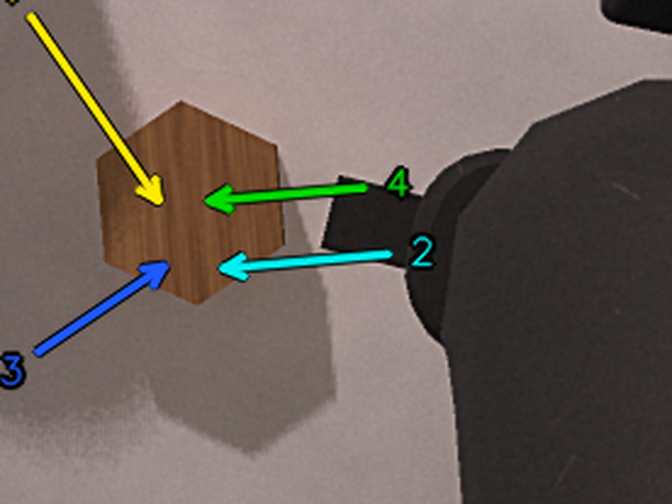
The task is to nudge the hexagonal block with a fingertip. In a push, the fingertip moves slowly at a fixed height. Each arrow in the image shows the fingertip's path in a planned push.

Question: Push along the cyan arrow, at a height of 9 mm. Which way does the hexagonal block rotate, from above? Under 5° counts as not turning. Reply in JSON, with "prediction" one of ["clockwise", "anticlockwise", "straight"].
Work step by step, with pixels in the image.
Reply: The push goes from (388, 254) to (223, 268).
In the image, it goes mostly left.
The center of mass is at (192, 202).
The push's line passes below the center of mass.
Pushing left, below the center of mass, turns it clockwise.
Answer: {"prediction": "clockwise"}
